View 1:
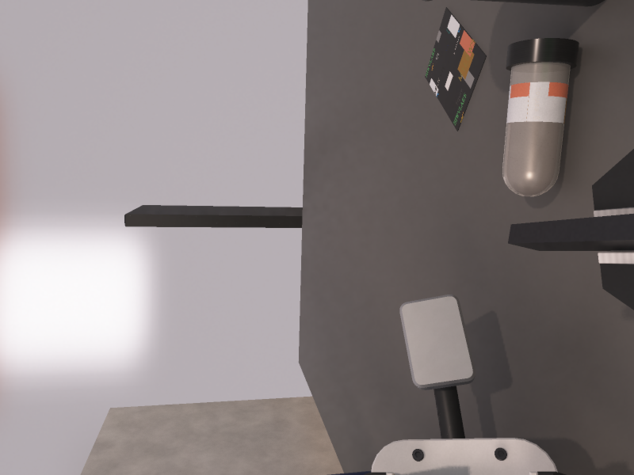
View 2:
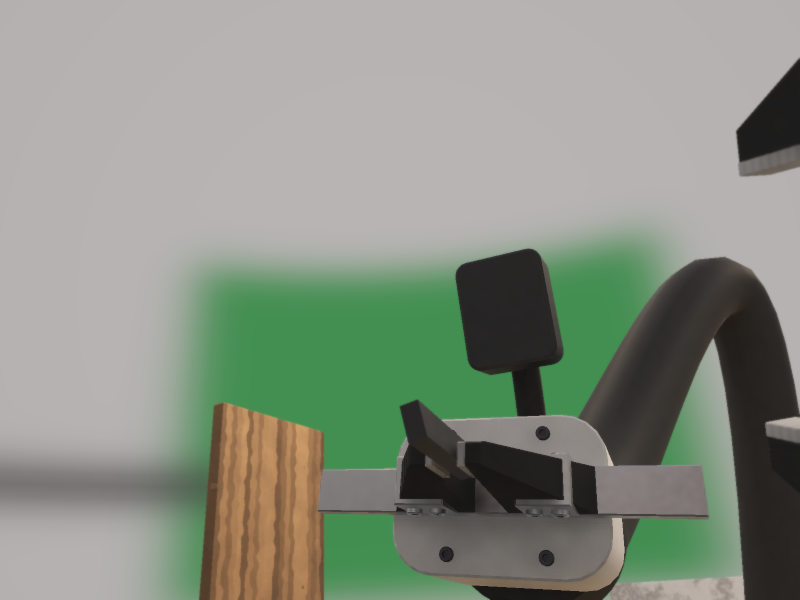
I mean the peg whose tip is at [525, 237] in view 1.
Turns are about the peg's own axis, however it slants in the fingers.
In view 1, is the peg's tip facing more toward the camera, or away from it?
away
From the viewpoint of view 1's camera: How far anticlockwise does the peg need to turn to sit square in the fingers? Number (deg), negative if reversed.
18
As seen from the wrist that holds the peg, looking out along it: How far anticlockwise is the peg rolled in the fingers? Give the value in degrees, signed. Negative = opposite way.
-18
